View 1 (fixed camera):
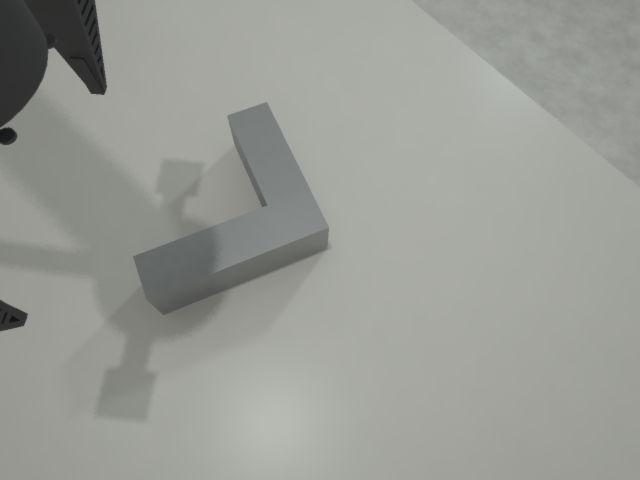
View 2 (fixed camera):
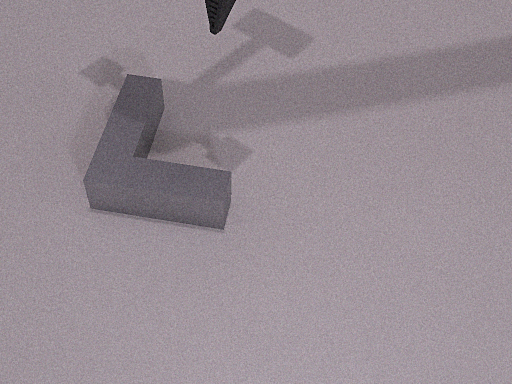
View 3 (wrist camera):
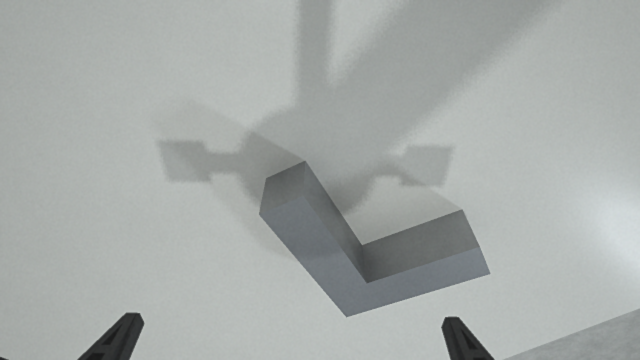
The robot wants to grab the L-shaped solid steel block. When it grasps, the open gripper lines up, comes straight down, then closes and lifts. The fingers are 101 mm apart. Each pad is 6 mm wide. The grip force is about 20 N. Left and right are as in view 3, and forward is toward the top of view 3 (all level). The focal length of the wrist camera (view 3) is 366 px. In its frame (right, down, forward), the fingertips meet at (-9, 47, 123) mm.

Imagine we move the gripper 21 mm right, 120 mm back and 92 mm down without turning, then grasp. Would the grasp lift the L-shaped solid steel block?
No
